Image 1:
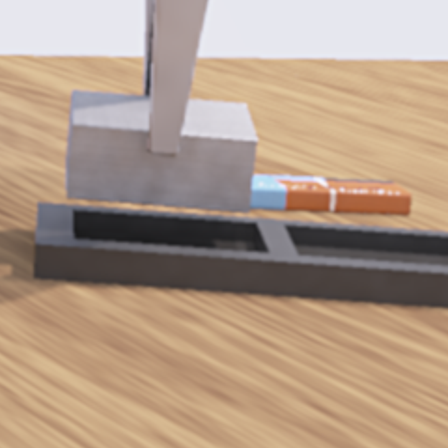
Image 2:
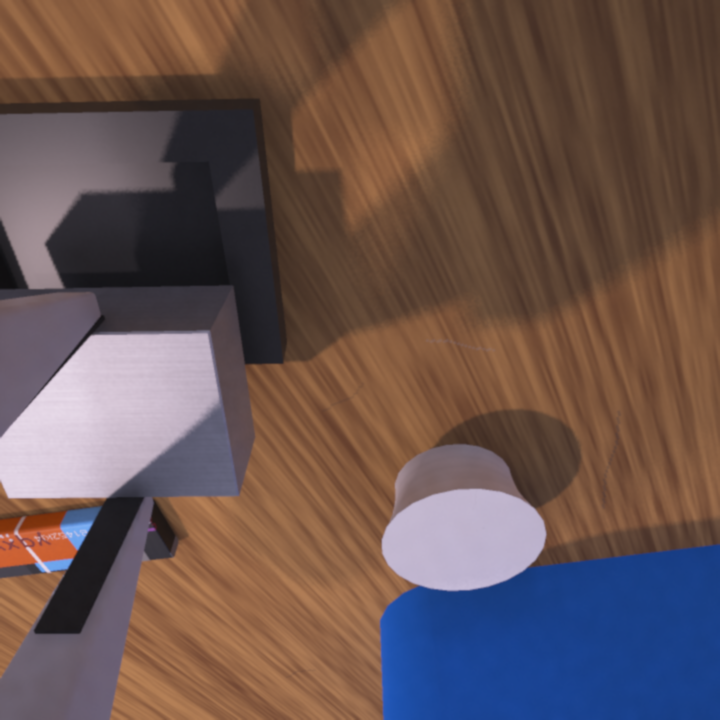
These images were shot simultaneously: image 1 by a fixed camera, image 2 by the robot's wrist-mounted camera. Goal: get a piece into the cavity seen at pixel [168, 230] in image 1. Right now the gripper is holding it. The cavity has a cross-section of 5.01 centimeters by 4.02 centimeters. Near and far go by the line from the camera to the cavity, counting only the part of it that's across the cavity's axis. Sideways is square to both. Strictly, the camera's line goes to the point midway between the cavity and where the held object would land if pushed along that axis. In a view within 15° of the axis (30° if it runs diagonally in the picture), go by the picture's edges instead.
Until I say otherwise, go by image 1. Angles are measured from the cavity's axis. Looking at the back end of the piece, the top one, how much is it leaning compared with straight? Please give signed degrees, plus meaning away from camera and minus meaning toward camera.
-6°

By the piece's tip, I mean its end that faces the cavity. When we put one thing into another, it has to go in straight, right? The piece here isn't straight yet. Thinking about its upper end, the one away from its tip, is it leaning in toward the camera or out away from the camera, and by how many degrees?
In toward the camera, 6 degrees.

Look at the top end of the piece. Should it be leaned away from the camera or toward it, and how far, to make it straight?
Away from the camera, 6 degrees

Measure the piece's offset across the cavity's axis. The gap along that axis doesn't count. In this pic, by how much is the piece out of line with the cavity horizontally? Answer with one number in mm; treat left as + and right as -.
+5 mm

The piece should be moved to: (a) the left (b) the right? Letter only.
b

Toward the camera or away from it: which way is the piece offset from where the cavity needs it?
Away

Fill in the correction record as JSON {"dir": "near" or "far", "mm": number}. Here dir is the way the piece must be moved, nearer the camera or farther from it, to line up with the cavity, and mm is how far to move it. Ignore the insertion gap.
{"dir": "near", "mm": 22}

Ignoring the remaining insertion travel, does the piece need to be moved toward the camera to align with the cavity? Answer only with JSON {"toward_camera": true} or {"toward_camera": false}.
{"toward_camera": true}
